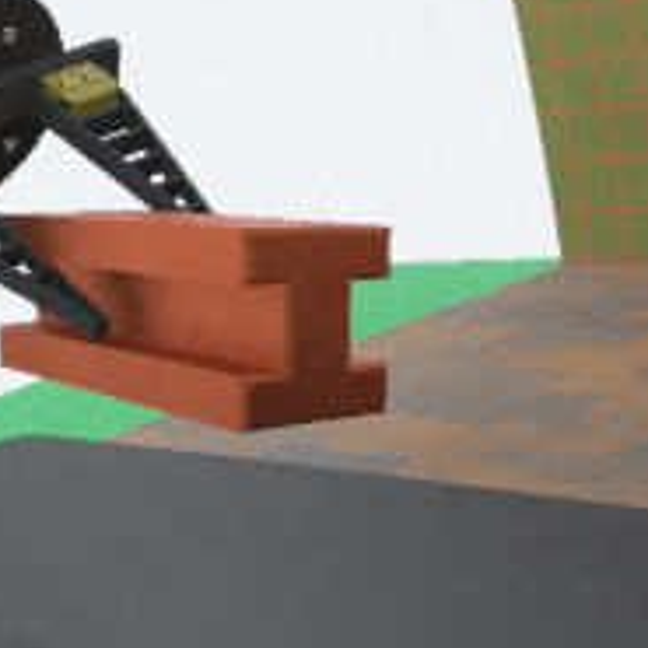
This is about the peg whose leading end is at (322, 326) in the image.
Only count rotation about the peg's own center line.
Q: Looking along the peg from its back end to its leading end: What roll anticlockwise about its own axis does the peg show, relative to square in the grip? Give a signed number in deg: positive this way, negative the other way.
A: 18.2
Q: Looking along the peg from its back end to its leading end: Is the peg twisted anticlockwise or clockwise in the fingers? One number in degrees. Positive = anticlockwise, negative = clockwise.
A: 18.2
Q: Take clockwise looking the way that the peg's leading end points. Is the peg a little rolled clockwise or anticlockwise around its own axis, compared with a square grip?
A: anticlockwise
